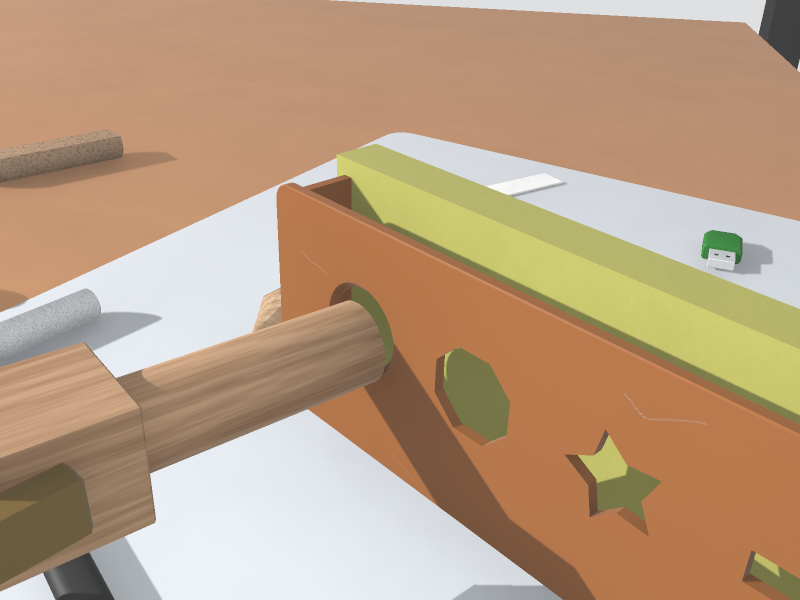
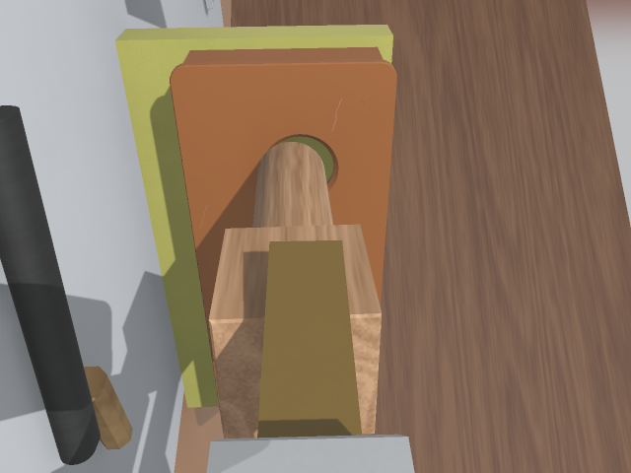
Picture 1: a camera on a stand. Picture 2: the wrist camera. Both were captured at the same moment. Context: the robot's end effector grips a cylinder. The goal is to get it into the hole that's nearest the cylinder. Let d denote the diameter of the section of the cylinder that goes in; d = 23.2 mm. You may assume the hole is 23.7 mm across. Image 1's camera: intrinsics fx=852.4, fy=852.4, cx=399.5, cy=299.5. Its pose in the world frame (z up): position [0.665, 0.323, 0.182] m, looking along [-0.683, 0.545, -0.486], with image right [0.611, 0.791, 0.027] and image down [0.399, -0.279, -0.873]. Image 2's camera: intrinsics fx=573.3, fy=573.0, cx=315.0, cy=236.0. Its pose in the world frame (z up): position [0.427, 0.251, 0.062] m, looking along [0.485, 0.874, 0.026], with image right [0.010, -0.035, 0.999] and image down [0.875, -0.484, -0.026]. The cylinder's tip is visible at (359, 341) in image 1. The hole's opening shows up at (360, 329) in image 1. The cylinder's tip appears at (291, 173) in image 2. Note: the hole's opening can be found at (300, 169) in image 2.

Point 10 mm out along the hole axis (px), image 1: (331, 342)
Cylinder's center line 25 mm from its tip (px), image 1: (279, 371)
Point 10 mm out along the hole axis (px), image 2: (300, 183)
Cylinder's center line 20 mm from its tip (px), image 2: (292, 198)
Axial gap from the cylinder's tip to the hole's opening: 1.0 mm
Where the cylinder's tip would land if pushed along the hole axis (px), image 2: (291, 171)
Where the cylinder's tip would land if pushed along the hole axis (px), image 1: (362, 340)

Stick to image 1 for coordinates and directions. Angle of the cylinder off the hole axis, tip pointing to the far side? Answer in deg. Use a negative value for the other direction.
-3

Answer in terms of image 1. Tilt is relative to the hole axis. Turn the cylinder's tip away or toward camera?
away

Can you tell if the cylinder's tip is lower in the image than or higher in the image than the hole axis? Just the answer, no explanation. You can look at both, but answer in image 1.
Lower

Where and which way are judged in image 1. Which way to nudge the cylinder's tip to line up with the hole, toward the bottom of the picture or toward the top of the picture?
Up

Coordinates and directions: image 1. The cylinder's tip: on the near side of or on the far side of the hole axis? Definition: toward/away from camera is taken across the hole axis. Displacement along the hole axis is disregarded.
Far side

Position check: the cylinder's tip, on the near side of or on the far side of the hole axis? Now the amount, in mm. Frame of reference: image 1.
1.3 mm to the far side

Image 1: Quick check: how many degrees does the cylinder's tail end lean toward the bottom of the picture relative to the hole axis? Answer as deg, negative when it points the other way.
-3

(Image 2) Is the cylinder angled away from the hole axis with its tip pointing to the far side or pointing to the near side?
Far side

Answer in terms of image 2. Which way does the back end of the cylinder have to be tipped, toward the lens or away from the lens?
Away from the lens
